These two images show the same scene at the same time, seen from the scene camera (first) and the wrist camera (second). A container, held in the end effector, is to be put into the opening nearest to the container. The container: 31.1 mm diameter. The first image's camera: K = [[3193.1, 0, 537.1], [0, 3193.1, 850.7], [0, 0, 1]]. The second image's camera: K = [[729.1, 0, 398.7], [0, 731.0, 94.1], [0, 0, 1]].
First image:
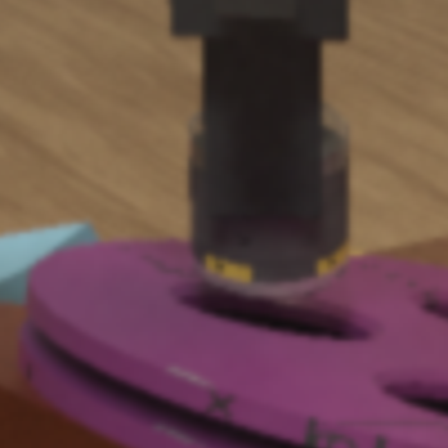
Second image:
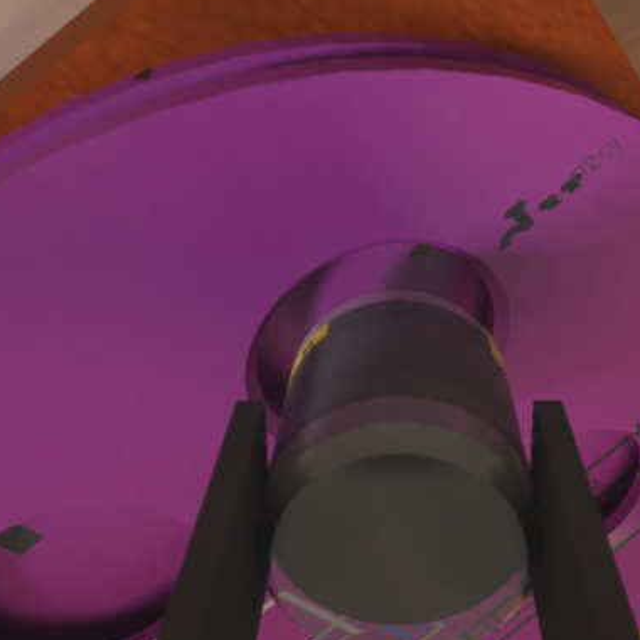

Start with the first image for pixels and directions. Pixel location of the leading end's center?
(270, 267)
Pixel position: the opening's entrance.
(277, 310)
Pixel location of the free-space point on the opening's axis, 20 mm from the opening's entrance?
(295, 210)
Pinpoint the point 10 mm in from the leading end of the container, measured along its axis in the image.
(269, 221)
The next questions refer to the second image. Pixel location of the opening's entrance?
(384, 355)
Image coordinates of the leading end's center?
(399, 379)
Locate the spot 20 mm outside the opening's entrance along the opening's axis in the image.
(425, 460)
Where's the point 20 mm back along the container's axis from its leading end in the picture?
(399, 482)
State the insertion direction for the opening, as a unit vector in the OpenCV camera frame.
[-0.29, -0.39, 0.87]
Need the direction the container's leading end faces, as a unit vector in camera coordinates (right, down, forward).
[0.00, -0.24, 0.97]
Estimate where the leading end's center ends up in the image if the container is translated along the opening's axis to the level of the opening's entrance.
(384, 341)
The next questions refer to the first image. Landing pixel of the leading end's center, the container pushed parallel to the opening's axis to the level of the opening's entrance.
(263, 307)
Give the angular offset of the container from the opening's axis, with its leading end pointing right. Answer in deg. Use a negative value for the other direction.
9
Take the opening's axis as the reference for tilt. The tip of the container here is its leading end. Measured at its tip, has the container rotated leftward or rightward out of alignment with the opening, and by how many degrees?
Rightward, 9°
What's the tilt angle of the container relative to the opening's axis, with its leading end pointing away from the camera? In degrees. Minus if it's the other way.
18
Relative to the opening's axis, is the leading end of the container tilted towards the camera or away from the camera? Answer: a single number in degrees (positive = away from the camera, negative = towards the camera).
18
